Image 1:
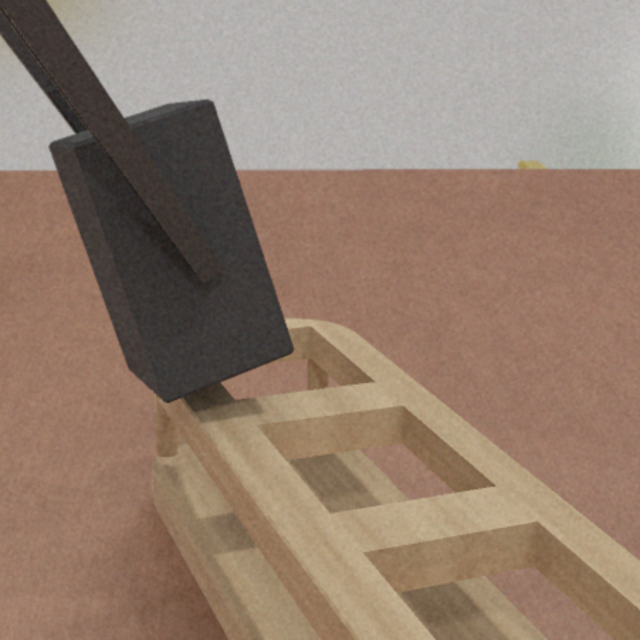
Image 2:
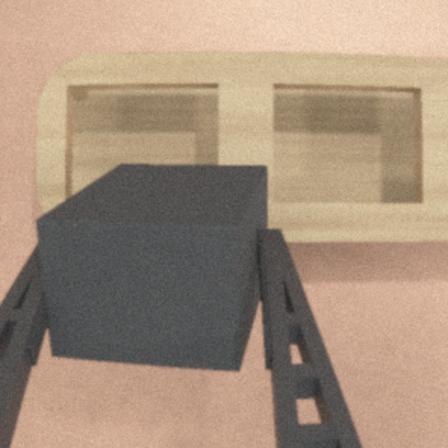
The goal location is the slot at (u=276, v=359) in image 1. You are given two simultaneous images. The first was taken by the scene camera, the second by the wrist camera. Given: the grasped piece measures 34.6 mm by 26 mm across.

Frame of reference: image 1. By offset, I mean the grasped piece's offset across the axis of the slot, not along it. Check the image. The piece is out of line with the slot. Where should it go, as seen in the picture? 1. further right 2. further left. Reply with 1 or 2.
1
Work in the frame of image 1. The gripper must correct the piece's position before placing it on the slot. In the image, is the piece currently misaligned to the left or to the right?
To the left
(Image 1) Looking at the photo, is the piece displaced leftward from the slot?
Yes
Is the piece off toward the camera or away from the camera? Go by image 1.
toward the camera
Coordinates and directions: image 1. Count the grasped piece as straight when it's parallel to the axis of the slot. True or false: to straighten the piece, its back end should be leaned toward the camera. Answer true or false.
true
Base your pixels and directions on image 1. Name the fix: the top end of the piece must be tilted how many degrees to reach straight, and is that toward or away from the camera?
5 degrees toward the camera
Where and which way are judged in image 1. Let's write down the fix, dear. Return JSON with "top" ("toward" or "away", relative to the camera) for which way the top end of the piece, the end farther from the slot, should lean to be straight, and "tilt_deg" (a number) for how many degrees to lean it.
{"top": "toward", "tilt_deg": 5}
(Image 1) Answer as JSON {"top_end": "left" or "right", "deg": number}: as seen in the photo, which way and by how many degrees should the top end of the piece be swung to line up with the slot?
{"top_end": "right", "deg": 17}
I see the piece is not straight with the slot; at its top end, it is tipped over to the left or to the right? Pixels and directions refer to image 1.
It is tipped to the left.
